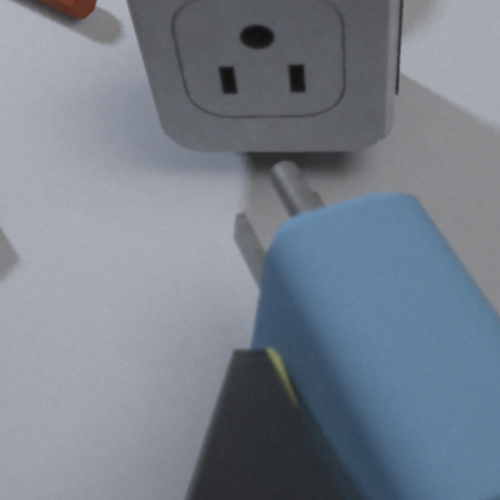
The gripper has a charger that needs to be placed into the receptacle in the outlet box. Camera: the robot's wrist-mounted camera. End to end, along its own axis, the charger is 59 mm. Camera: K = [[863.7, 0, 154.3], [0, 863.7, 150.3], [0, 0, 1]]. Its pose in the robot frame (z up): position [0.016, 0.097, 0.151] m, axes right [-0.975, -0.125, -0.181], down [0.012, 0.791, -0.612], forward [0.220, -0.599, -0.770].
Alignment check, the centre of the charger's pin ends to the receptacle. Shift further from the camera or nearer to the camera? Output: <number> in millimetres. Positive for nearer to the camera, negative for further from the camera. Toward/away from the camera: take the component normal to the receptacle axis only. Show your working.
Tip at (276, 193), receptacle at (259, 60)
Gap along the axis ≈ 29.2 mm
Pushed straight in, it lands at (284, 59)
Its miss has a component of 2.1 px nearer to the camera
Scale that way ≈ 3.85 px/mm
Offset = 2.1 / 3.85 = 0.5 mm
=> -0.5

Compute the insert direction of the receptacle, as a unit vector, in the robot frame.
[-0.01, -1.00, 0.00]

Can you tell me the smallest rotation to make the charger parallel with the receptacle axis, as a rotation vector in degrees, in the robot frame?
[1, 0, -27]

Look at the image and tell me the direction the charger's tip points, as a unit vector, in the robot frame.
[0.45, -0.89, 0.01]

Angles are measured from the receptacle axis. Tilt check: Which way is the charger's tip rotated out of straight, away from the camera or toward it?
The tip is rotated 3° away from the camera.

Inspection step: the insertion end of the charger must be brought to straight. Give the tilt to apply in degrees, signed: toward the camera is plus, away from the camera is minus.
3°

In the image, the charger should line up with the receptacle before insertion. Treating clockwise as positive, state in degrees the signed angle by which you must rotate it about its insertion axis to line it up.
-11°

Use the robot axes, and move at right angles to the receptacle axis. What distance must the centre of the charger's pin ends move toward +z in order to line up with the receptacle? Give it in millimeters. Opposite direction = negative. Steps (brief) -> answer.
Move to the right ≈ -4.4 mm, along [-0.99, 0.01, -0.12]
Move further from the camera ≈ 0.6 mm, along [0.12, 0.00, -0.99]
z: -4.4 × -0.12 + 0.6 × -0.99 = -0.1 mm
=> -0.1

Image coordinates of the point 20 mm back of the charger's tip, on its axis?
(334, 295)

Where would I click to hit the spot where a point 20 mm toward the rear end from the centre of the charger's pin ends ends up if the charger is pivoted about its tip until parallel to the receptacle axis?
(270, 306)

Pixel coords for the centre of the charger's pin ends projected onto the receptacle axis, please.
(249, 193)
